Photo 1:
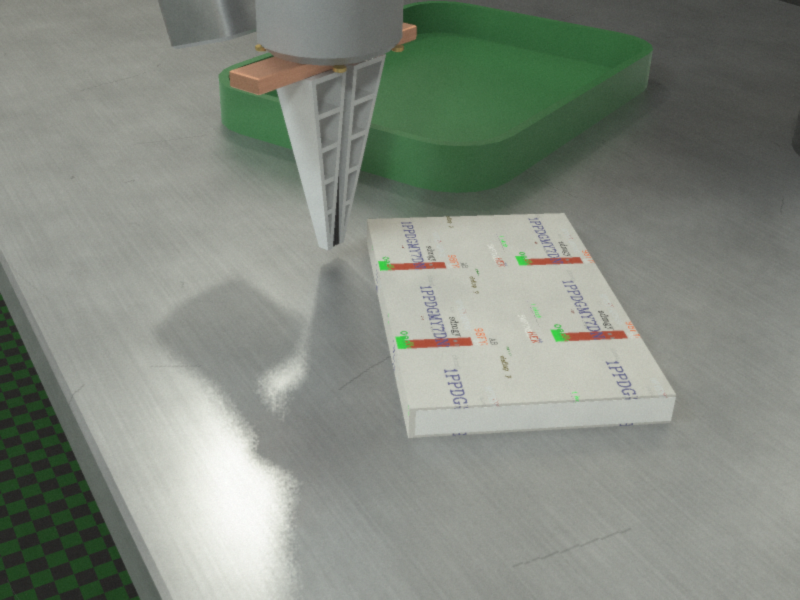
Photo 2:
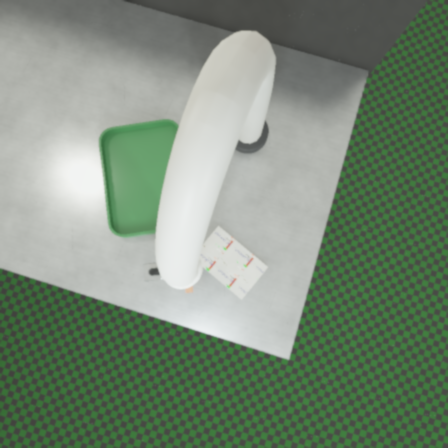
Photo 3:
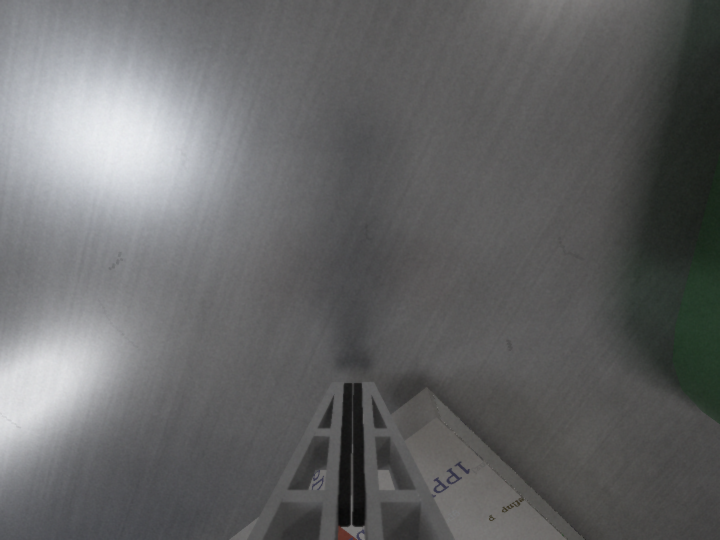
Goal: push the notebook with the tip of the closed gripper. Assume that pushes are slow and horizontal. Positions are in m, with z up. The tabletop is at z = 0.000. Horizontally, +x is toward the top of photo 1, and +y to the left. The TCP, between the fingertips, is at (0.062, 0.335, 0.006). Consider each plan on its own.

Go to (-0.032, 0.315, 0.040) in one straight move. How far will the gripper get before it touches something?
All the way

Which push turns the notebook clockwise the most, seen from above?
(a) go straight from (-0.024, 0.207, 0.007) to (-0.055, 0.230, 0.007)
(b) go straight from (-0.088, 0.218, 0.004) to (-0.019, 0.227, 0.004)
(a)

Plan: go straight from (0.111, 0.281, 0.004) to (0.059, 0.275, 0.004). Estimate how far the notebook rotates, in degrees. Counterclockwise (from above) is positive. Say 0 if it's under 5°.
0
